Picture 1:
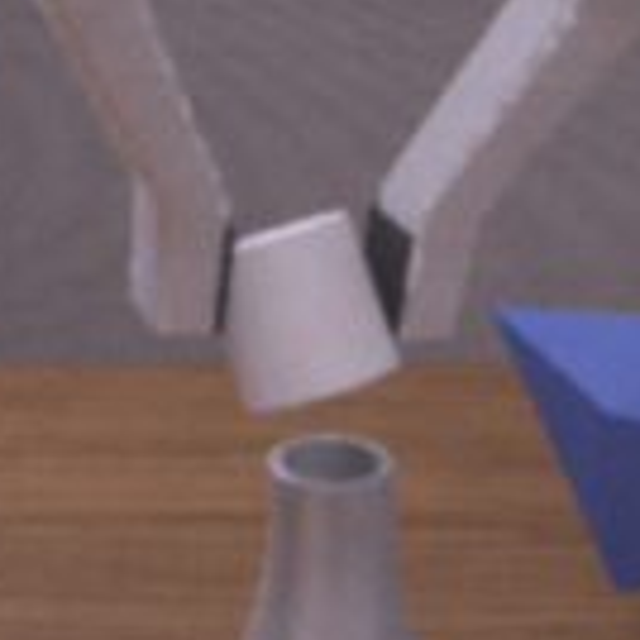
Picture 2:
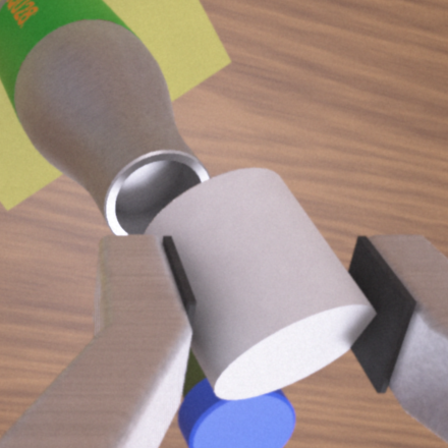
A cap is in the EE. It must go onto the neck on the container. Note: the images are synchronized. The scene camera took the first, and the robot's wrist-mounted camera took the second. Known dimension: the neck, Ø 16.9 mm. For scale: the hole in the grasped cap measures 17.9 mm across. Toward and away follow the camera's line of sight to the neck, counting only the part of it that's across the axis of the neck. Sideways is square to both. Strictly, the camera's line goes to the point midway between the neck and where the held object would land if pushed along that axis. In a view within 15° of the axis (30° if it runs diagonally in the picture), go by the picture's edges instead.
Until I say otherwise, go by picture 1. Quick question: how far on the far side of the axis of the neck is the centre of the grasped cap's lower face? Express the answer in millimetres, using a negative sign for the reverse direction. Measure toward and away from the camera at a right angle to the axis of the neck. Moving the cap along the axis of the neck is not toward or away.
-4.6

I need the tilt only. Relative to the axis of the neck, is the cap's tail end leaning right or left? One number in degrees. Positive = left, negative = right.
18.6

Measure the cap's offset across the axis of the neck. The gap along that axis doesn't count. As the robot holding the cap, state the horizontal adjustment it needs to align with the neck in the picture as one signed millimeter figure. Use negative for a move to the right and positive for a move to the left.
-1.0 mm

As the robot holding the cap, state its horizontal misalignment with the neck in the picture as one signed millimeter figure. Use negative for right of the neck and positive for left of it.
+1.0 mm

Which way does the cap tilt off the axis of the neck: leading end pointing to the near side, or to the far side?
Near side
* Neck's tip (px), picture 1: (331, 460)
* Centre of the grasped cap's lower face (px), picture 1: (323, 388)
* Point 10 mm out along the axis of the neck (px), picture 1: (331, 393)
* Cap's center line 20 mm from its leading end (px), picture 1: (275, 247)
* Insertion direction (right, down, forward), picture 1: [0.06, 0.96, 0.28]
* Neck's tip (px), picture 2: (159, 201)
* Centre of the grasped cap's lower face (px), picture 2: (210, 220)
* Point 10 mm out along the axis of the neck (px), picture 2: (181, 235)
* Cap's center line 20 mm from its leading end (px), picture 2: (287, 343)
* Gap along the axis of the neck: 12.7 mm
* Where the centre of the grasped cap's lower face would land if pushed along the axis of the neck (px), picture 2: (178, 177)
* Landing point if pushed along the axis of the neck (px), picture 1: (323, 474)

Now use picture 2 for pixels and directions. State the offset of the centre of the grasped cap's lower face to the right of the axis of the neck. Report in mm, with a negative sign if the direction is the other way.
4.4

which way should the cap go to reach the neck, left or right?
left
